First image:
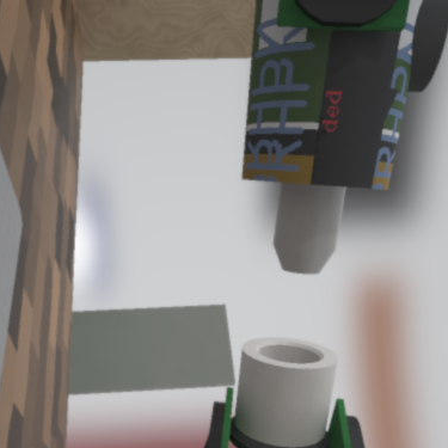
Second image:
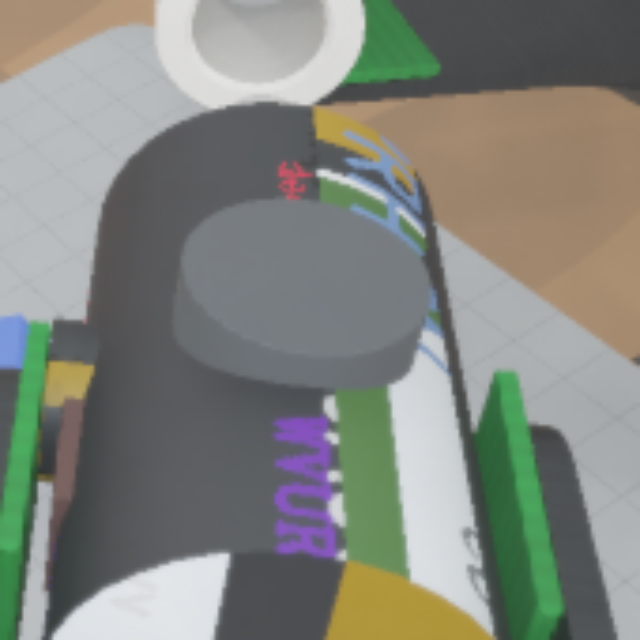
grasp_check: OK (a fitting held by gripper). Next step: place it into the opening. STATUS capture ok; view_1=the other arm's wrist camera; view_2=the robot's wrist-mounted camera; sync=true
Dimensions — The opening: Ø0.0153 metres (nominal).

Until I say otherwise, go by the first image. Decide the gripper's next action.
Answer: It's lined up and straight, so slide it straight in.
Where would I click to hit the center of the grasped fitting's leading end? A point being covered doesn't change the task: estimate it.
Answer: [300, 270]
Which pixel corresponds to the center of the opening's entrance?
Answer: [289, 351]
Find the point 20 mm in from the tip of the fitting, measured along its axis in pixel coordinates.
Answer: [313, 181]
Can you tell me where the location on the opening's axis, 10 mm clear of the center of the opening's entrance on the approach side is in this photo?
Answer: [294, 312]
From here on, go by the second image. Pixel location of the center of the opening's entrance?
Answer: [258, 30]
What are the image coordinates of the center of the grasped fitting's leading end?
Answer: [260, 129]
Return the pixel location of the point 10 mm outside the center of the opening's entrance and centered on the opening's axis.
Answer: [259, 77]
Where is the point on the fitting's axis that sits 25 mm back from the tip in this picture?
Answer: [263, 279]
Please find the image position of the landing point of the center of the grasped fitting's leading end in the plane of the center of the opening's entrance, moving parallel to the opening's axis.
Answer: [258, 30]
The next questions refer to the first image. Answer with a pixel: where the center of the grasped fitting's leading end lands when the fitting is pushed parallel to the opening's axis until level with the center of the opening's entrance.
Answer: [289, 351]
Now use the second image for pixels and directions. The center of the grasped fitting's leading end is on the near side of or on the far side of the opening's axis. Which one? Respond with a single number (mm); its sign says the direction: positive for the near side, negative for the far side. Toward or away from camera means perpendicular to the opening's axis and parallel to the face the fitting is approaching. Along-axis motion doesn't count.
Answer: 0
